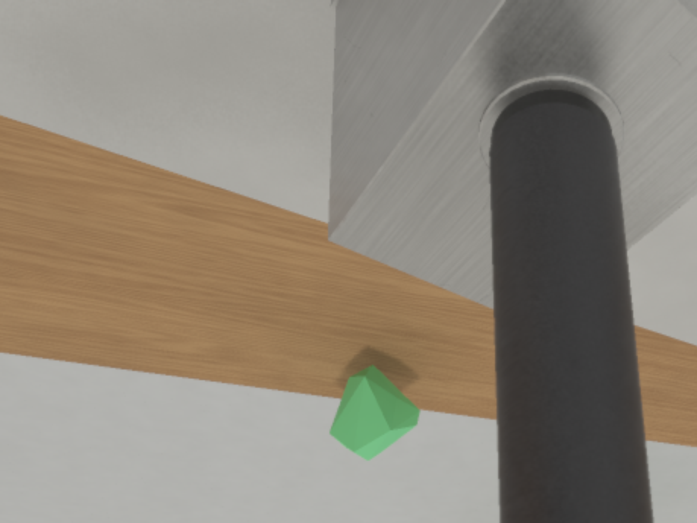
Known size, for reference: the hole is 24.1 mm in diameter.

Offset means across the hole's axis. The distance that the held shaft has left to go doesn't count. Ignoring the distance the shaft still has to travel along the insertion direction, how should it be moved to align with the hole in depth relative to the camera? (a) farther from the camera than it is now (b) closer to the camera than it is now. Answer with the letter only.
a
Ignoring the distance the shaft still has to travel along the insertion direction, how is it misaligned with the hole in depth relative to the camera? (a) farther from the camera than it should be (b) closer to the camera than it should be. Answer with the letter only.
b
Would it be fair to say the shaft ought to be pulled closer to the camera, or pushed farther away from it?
pushed
